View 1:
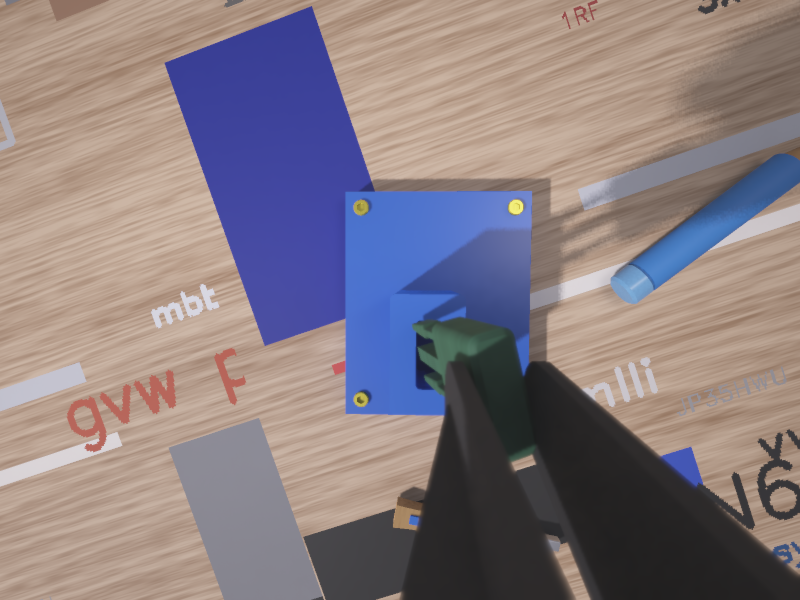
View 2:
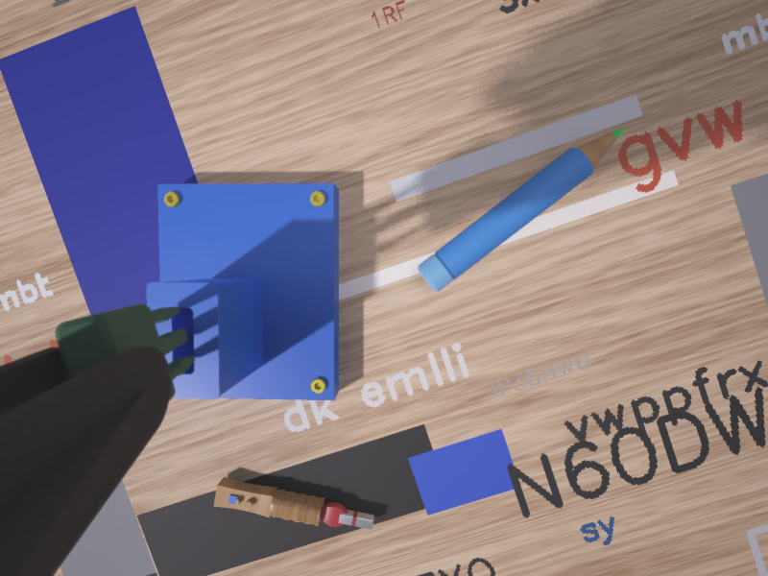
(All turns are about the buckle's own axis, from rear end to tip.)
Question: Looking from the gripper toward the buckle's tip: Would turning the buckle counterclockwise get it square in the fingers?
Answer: No
